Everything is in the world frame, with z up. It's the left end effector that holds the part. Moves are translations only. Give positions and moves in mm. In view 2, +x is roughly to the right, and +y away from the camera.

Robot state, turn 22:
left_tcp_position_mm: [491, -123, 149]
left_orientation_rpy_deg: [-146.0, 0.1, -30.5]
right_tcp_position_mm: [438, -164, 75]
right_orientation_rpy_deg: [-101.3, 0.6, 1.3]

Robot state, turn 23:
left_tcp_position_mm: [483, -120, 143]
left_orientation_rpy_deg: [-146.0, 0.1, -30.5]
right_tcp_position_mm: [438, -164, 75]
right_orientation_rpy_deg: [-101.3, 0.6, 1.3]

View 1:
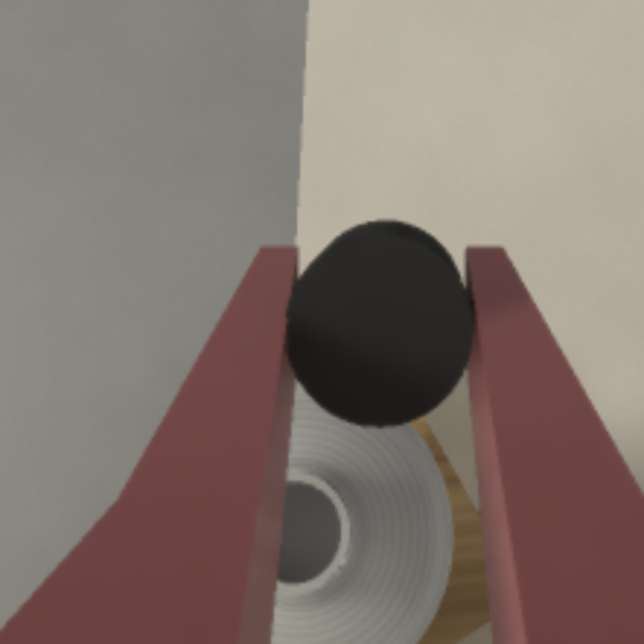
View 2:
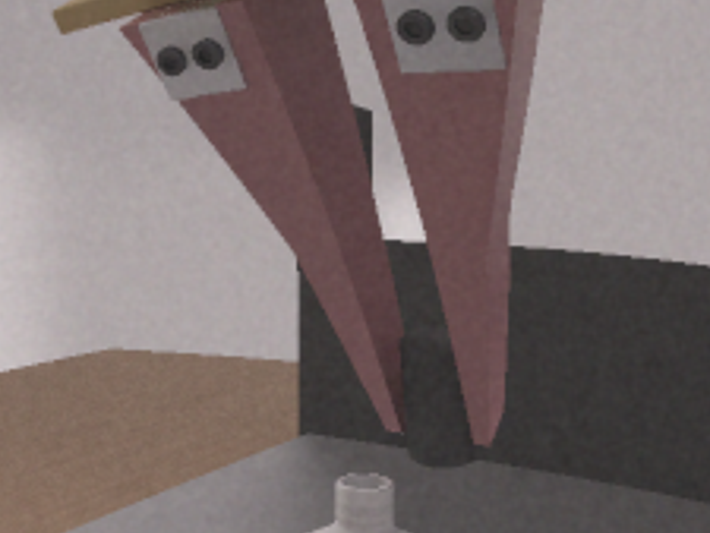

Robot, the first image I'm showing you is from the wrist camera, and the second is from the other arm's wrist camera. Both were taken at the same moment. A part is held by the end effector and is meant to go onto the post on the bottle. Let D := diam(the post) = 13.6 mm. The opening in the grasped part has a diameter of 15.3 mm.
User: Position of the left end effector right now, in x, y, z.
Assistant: [483, -120, 143]
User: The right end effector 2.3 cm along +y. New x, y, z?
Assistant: [438, -141, 75]
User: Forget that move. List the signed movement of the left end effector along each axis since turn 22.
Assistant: [-8, 3, -6]
